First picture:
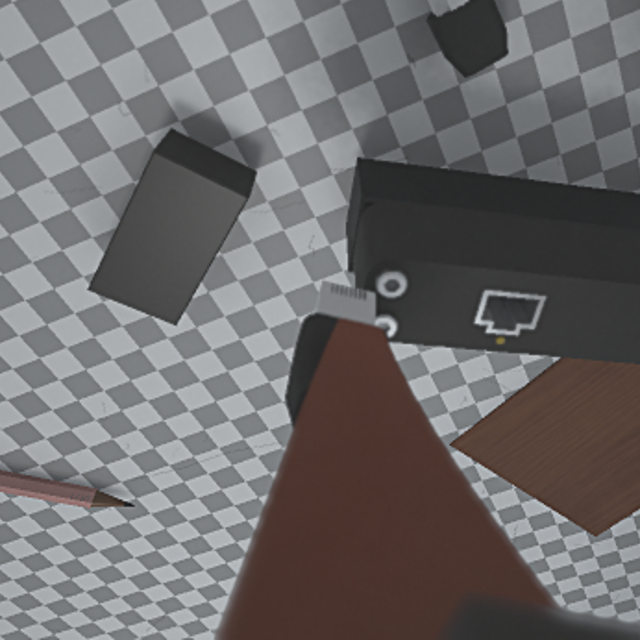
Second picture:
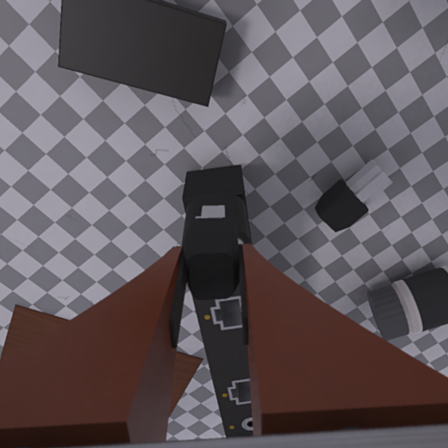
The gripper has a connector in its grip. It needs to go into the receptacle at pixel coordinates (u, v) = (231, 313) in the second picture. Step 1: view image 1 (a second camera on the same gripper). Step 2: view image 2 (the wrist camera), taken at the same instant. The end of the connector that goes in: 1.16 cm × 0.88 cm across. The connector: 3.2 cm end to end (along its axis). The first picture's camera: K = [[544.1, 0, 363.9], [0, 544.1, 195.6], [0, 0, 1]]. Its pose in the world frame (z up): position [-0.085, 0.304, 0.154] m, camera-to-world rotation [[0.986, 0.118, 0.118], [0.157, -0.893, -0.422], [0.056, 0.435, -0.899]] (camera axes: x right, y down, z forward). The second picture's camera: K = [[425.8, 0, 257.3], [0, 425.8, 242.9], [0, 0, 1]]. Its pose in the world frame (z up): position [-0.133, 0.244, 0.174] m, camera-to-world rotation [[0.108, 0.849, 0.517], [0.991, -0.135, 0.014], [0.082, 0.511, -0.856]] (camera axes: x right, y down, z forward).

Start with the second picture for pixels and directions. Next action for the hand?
Tilt the connector's tail end 4° to the far side, pivoting on its tip. Turn it 6° counterclockwise, as seen from its tail end. Shift the connector 5 mm right and 37 mm to the far side. Then guide it straight in.
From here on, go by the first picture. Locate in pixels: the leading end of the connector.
(345, 298)
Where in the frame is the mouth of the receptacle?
(509, 309)
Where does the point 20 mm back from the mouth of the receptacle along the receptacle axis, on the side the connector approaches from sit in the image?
(540, 374)
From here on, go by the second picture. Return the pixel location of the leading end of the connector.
(214, 223)
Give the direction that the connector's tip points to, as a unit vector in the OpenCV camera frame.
[-0.07, -0.44, 0.89]
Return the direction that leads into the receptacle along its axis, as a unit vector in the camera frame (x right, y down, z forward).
[-0.08, -0.51, 0.86]
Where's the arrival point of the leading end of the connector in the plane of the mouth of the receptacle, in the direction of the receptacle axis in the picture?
(214, 220)
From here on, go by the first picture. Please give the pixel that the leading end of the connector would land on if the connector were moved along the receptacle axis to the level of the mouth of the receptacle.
(345, 293)
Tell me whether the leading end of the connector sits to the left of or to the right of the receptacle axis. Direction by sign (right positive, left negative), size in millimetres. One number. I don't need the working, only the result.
-34
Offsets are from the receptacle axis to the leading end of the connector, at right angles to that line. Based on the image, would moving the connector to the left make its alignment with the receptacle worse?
Yes
